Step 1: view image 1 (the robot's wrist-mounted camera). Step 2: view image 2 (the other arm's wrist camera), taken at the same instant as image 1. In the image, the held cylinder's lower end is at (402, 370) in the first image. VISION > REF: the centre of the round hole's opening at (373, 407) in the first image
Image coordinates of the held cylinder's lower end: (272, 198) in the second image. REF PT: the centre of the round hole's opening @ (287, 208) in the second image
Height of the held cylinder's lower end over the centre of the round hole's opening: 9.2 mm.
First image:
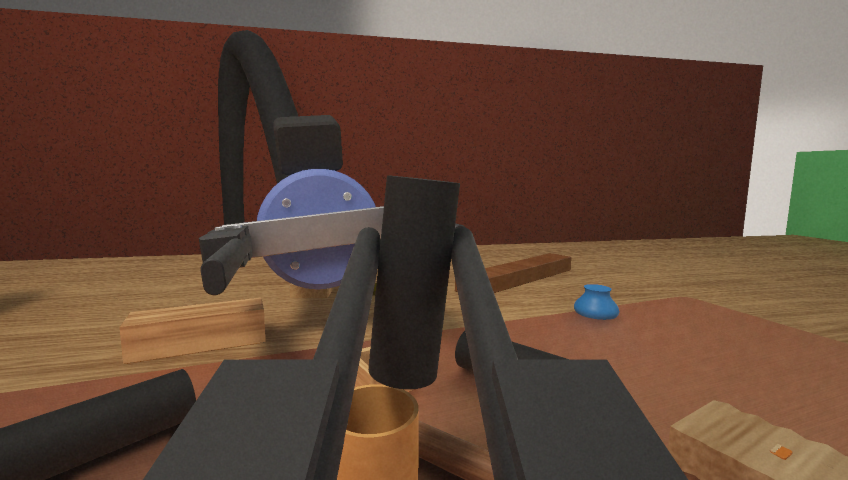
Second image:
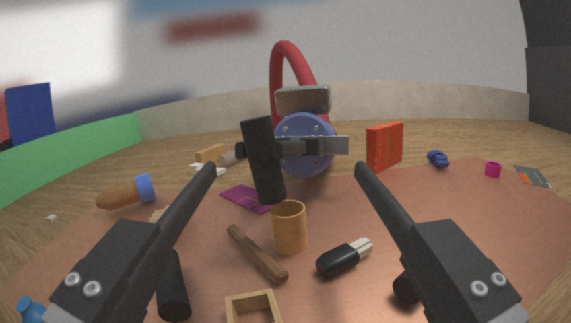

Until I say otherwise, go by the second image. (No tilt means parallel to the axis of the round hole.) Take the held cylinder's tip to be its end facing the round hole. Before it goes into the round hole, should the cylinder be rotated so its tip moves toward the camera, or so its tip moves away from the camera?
It should be rotated so its tip moves away from the camera.
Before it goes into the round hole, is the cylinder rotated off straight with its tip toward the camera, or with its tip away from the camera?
It's rotated with its tip toward the camera.
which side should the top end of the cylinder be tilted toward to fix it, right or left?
right
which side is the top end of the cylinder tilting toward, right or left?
left
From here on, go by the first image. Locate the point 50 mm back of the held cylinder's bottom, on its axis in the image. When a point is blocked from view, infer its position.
(421, 198)
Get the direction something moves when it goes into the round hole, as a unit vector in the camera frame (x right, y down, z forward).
[-0.01, 0.99, 0.14]
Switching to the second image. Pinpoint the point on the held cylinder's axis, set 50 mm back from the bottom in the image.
(256, 126)
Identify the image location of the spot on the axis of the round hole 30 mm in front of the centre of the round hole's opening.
(282, 168)
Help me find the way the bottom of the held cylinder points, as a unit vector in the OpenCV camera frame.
[0.19, 0.94, 0.27]
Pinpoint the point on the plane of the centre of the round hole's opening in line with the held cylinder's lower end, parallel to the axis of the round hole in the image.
(274, 209)
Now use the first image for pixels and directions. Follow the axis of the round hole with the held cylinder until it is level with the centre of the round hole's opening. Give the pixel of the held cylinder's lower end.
(402, 400)
